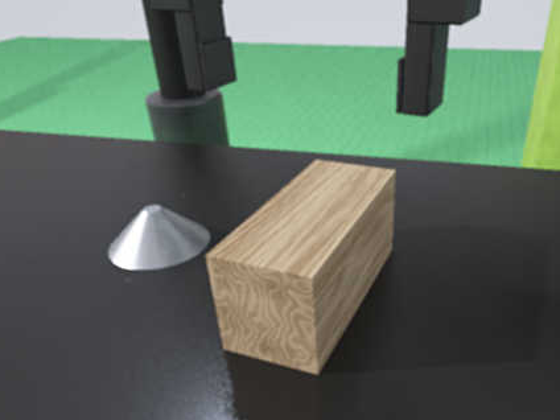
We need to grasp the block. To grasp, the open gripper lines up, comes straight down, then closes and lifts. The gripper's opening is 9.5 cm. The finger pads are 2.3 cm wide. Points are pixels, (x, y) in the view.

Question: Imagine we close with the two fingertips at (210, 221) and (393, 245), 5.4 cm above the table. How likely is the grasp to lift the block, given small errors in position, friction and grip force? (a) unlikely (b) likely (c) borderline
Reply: c
